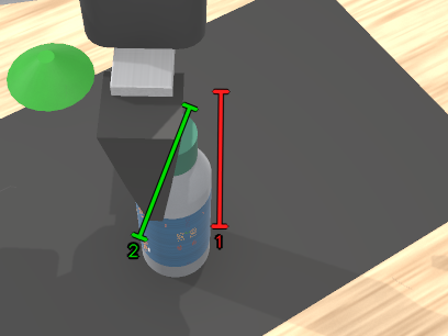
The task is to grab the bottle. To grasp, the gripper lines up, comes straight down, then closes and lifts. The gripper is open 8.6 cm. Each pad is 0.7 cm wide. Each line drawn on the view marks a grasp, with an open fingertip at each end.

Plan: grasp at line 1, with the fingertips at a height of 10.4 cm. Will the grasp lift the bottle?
No.
